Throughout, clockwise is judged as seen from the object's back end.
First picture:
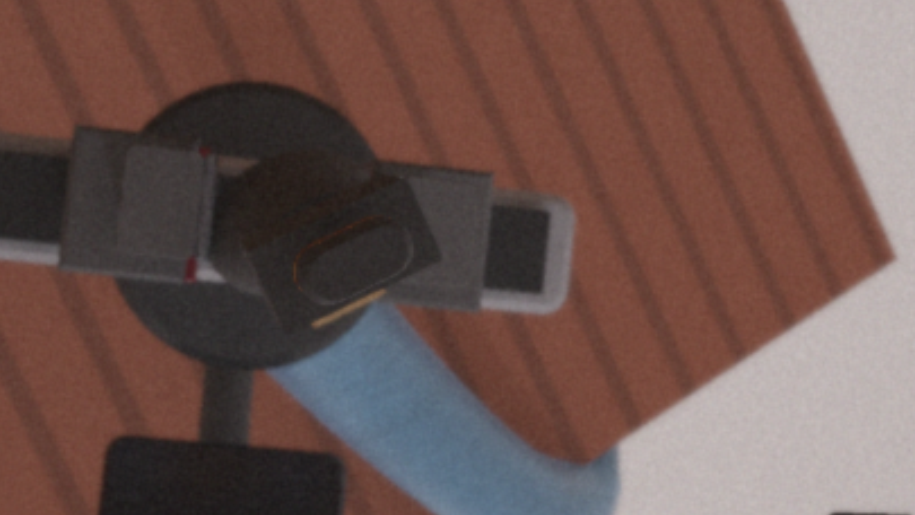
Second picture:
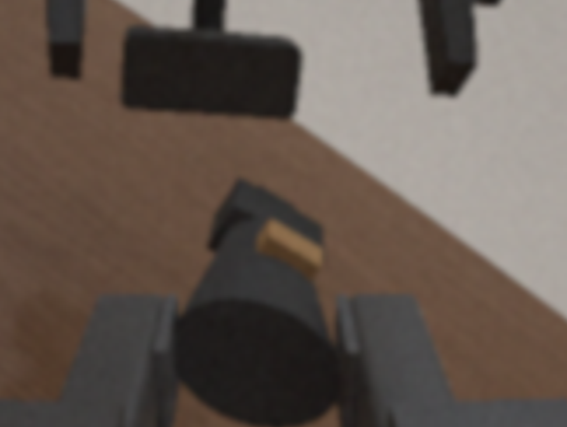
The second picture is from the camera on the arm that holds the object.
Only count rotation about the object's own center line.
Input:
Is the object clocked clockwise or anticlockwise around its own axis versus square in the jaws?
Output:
clockwise

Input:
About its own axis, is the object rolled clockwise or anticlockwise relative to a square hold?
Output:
clockwise
